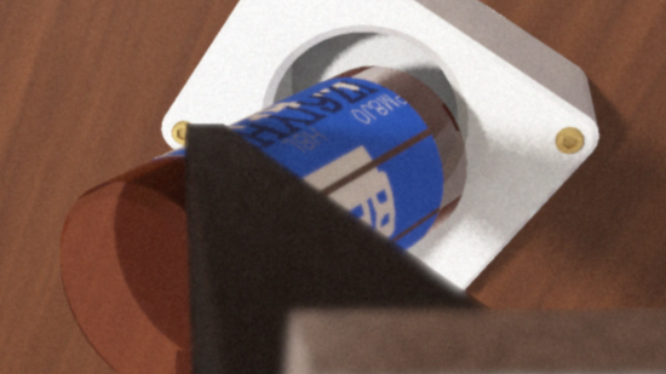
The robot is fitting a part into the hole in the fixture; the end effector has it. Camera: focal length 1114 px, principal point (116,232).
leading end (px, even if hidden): (386,152)
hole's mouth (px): (361,124)
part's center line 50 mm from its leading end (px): (241,235)
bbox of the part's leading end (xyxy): [317, 73, 462, 227]
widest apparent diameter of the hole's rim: 188 px
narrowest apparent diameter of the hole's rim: 173 px
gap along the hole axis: 9 mm
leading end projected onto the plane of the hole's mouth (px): (389,137)
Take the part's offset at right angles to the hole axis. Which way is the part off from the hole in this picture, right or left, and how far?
Right, 6 mm
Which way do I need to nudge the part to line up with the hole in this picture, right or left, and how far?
Left, 6 mm
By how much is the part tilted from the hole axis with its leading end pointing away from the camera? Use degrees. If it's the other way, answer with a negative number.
-4.1
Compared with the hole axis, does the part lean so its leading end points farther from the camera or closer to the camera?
closer
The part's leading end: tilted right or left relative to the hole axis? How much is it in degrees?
right, 24.3°
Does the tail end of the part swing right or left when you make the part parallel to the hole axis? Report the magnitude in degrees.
right, 24.3°
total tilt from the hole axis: 24.6°
